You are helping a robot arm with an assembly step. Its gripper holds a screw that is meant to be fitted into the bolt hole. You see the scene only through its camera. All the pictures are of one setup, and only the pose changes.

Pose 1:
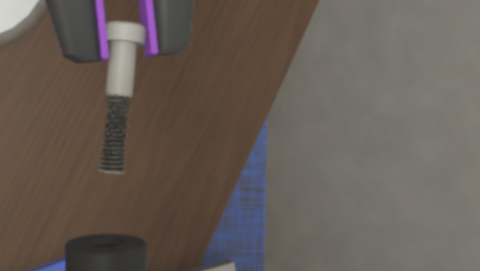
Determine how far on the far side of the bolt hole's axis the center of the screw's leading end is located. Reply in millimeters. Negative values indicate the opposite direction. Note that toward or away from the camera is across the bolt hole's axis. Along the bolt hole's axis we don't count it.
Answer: -3
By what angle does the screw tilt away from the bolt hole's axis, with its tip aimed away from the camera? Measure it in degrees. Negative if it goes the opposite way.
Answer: -1
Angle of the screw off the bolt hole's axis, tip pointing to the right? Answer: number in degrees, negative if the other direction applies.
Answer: -6
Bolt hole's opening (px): (105, 242)
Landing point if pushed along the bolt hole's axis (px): (112, 245)
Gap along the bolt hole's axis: 15 mm

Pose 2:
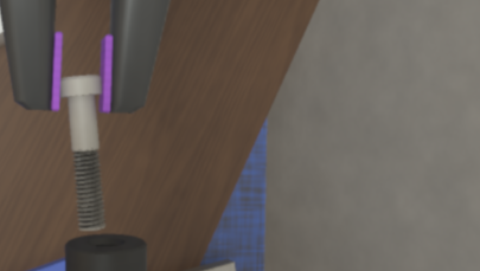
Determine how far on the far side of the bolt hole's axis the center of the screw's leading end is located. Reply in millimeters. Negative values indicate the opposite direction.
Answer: -4
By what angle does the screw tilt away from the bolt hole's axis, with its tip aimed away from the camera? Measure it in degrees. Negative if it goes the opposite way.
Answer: 0
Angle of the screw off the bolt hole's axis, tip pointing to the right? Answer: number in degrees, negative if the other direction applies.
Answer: 4
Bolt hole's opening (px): (105, 242)
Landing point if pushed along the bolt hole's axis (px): (92, 246)
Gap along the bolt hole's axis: 4 mm

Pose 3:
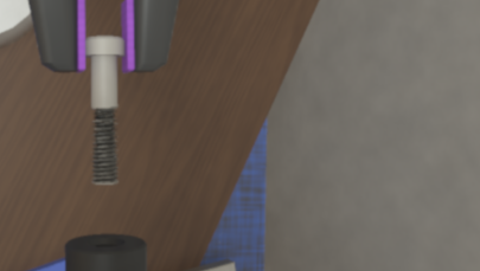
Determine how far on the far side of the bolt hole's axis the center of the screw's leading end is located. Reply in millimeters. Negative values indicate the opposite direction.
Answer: 0
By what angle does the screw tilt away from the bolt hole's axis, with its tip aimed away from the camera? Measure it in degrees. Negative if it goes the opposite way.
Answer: 0
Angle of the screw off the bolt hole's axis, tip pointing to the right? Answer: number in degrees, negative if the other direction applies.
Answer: 0
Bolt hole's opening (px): (105, 242)
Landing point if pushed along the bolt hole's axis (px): (105, 242)
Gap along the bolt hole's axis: 13 mm

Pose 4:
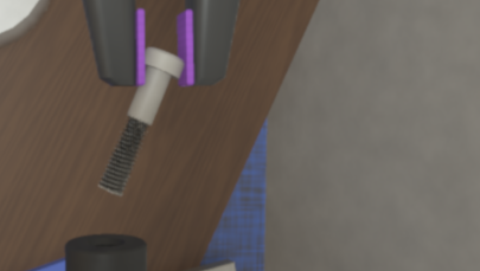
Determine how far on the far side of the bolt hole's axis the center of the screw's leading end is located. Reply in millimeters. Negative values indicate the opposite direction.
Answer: -2
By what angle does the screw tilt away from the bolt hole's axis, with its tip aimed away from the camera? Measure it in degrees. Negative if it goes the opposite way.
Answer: 0
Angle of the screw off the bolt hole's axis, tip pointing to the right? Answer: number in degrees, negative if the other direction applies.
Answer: -23
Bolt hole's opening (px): (105, 242)
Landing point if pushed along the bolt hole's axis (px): (110, 244)
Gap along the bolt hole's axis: 11 mm

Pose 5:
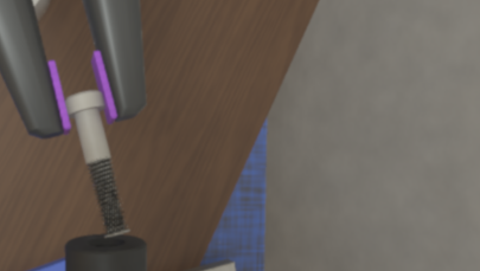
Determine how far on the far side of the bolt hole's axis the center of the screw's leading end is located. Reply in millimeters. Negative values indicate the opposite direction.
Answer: 0
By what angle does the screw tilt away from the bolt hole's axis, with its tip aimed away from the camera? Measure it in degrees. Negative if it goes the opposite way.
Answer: -11
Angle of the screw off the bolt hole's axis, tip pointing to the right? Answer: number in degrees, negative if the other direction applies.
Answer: 14
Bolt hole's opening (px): (105, 242)
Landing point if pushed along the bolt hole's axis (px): (117, 241)
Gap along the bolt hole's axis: 2 mm

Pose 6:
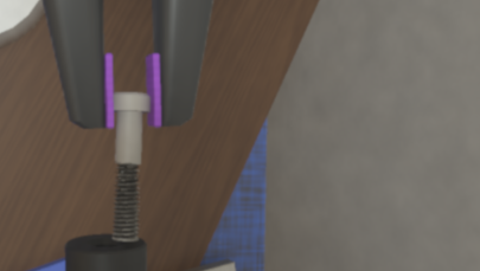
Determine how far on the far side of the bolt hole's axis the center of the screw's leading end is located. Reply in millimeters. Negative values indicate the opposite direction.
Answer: 1
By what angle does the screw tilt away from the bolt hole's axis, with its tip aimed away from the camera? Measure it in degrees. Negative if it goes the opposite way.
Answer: -5
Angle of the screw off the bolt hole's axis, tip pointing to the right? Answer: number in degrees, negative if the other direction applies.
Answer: -3
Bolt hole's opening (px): (105, 242)
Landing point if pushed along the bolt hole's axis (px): (125, 241)
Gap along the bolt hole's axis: 0 mm

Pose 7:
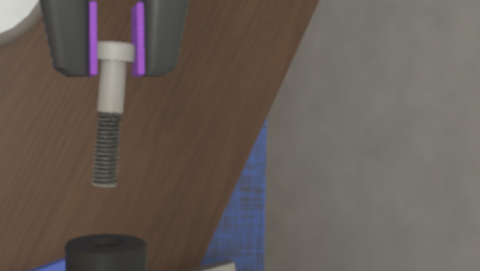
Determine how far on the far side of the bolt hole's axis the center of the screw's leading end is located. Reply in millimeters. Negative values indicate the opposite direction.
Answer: 3
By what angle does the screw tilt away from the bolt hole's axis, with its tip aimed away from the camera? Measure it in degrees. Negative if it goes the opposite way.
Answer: 2
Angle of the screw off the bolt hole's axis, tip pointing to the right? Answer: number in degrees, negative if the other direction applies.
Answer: -5
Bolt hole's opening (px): (105, 242)
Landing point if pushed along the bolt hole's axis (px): (104, 239)
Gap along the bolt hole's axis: 12 mm

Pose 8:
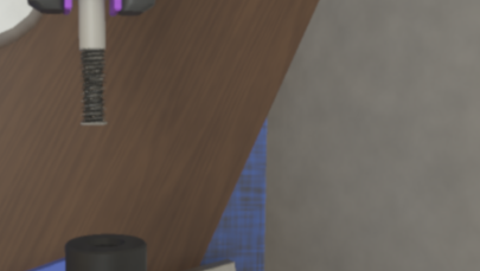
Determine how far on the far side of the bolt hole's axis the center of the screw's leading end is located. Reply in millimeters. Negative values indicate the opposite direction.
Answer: -2
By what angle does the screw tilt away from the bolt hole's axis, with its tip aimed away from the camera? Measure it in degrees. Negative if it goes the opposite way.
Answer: 1
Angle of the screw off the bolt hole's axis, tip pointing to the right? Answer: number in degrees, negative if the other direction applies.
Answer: 1
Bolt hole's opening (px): (105, 242)
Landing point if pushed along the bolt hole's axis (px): (94, 244)
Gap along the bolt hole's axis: 26 mm
